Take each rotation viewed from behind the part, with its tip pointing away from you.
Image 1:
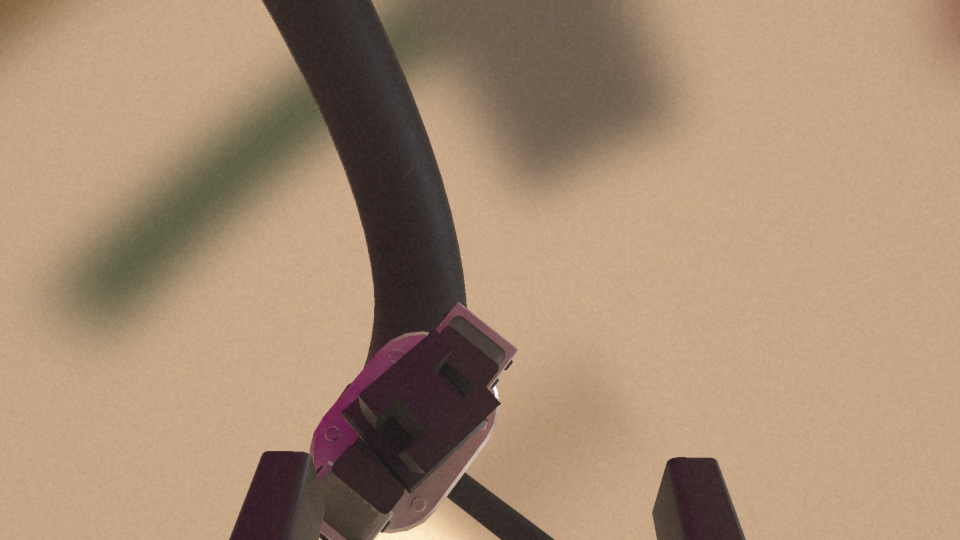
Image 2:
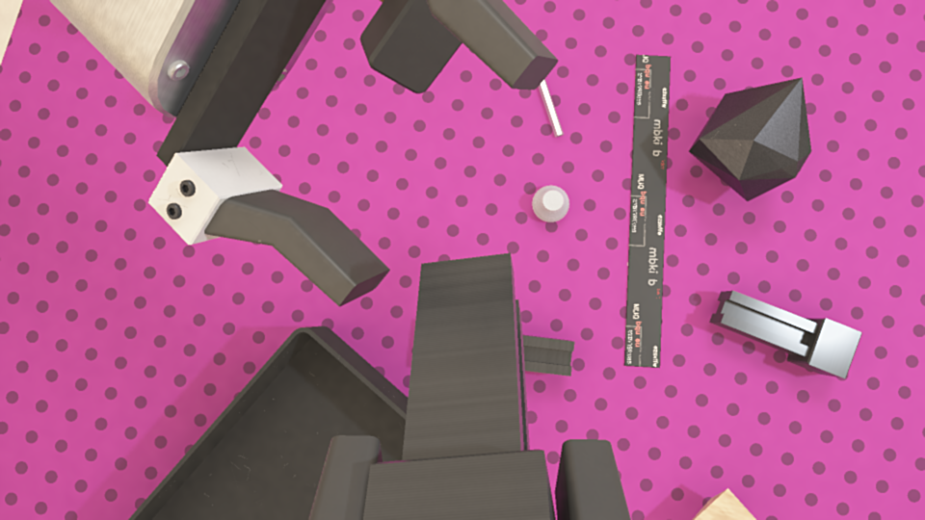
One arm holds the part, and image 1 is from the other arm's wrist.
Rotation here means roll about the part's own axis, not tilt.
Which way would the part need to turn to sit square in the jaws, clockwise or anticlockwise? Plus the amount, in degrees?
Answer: Clockwise, 10°

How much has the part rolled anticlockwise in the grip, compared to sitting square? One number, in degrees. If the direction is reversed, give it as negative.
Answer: 10
